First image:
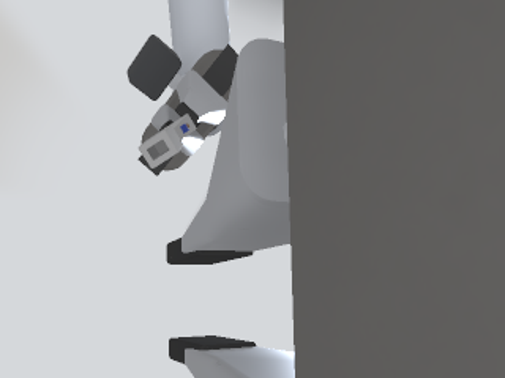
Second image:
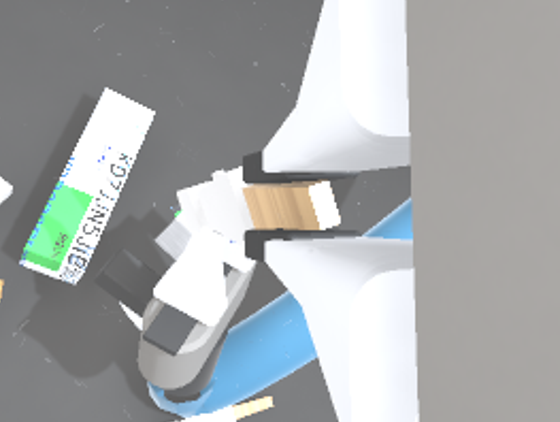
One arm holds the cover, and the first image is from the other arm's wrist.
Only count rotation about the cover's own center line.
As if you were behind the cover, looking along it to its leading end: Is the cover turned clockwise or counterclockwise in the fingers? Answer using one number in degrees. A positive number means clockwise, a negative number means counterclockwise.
-17
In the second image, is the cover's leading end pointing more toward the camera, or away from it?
Away
